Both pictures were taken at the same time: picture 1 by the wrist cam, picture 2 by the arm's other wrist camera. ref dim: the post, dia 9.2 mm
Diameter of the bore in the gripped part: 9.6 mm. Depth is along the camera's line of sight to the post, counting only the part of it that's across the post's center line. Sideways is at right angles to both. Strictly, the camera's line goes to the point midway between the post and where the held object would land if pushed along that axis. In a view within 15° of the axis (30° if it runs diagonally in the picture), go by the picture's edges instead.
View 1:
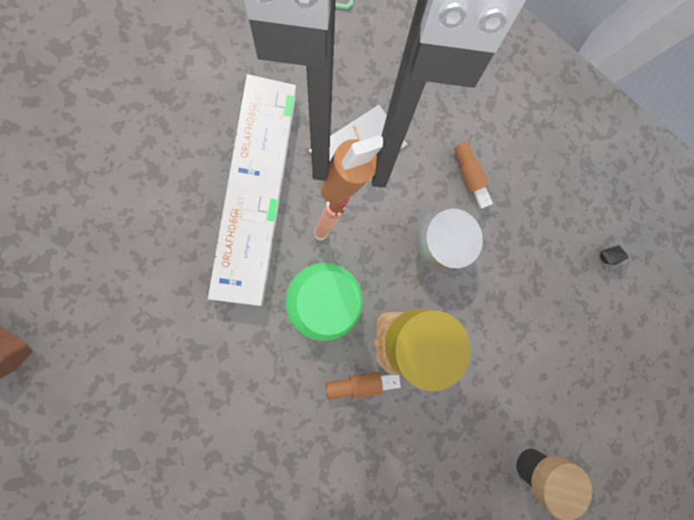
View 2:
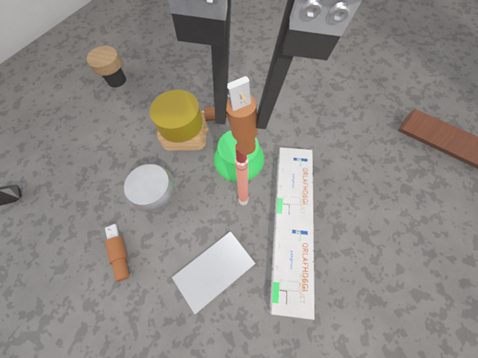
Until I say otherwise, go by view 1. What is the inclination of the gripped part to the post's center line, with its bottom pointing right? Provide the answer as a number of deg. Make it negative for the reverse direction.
-4

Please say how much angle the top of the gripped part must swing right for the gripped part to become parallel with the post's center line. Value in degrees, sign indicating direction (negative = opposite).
-4

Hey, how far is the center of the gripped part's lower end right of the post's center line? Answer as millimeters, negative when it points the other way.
-5

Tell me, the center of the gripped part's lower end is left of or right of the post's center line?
left
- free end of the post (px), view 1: [341, 196]
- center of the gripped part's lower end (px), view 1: [333, 190]
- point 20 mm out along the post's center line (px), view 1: [347, 185]
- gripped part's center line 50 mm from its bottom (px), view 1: [358, 157]
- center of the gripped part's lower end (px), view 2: [247, 147]
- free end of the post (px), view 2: [240, 145]
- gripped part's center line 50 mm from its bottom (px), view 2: [240, 100]
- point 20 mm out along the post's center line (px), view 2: [240, 129]
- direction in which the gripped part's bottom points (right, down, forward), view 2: [0.10, 0.42, 0.90]
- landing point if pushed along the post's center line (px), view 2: [247, 147]
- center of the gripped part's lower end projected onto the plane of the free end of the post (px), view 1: [333, 191]

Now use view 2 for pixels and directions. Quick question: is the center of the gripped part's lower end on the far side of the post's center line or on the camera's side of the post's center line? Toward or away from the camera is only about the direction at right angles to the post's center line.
camera's side

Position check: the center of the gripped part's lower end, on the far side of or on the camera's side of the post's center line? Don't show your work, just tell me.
camera's side

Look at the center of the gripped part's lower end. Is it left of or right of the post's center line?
right

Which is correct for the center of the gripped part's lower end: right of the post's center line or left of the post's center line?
right

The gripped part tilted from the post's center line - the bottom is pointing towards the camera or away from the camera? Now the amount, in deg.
towards, 1 degree
